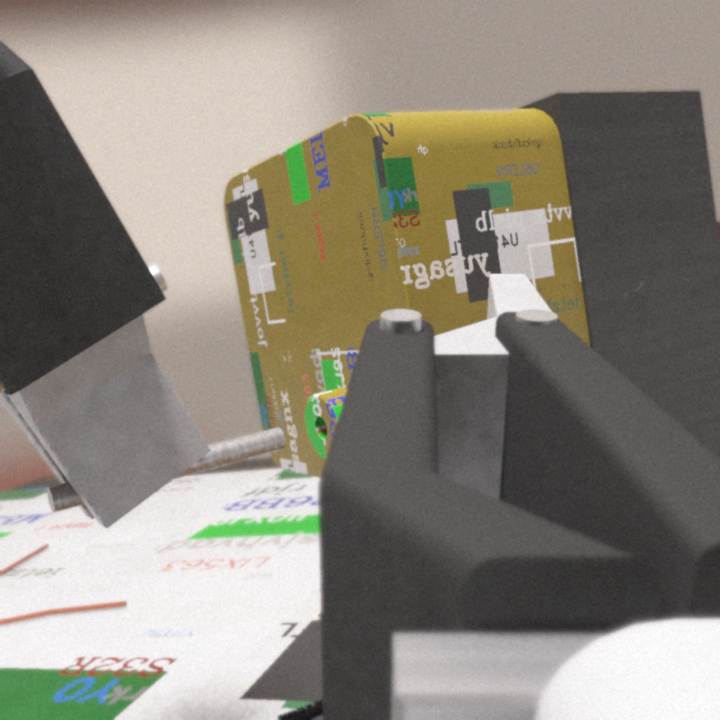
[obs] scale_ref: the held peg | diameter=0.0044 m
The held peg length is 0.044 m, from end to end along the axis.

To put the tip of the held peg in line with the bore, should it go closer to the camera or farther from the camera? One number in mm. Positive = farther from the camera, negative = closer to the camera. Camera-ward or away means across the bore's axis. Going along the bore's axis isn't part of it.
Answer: 0
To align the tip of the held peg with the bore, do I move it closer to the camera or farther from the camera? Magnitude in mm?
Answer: 0 mm
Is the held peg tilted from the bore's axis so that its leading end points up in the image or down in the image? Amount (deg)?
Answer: 0°
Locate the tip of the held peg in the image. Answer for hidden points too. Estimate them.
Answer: (280,438)
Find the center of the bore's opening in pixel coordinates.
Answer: (321,427)
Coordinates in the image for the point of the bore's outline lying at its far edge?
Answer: (315,429)
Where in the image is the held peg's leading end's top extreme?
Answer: (277,427)
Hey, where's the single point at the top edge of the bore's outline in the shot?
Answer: (318,416)
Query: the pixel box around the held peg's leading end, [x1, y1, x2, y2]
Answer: [274, 427, 285, 449]
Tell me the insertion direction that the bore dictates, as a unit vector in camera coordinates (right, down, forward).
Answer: [0.83, -0.18, 0.53]
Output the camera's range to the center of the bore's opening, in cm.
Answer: 16.4 cm
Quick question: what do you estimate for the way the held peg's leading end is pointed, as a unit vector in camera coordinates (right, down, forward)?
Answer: [0.83, -0.18, 0.53]
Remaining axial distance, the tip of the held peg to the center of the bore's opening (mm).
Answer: 9 mm
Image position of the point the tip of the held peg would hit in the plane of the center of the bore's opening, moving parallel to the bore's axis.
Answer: (320,427)
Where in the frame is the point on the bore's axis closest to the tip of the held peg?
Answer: (280,438)
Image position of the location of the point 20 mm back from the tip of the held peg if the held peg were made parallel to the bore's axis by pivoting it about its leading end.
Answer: (183,464)
